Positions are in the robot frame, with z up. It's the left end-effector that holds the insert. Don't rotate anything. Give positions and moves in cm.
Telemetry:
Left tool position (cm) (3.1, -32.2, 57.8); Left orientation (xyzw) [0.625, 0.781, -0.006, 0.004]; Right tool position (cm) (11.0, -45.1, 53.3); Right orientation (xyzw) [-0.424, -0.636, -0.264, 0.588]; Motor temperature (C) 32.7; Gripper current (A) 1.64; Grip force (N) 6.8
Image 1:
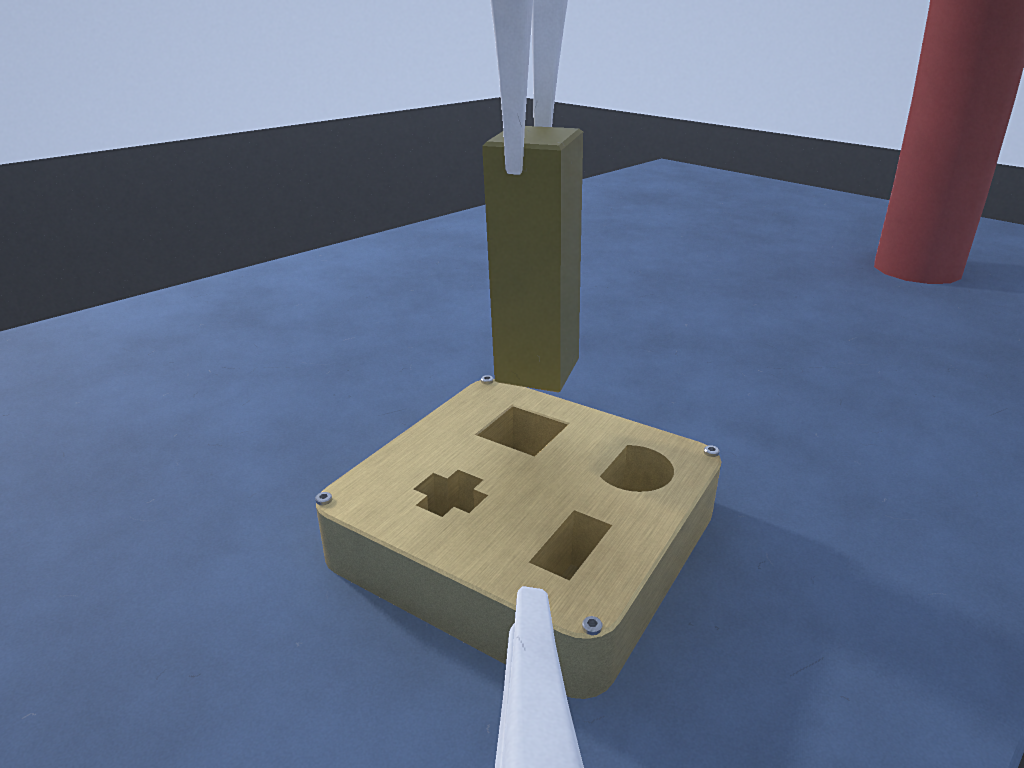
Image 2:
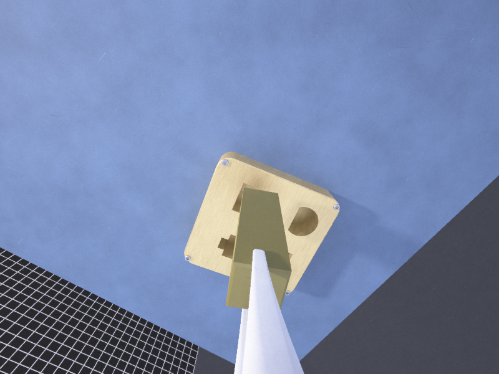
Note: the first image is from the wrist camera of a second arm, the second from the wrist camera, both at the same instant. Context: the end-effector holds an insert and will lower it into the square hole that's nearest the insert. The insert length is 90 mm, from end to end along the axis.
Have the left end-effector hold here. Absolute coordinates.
(3.1, -32.2, 57.8)

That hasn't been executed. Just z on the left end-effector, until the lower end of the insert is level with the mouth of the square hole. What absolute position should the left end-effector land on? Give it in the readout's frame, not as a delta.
(3.1, -32.2, 55.6)
